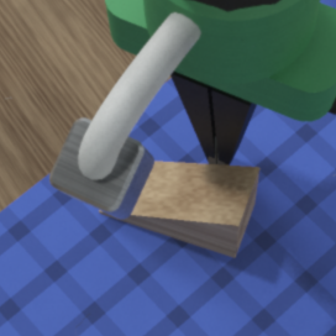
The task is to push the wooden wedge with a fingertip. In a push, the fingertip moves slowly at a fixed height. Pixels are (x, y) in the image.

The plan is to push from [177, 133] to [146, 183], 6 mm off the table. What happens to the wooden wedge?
It slides, and turns counterclockwise by about 25° (seen from above).
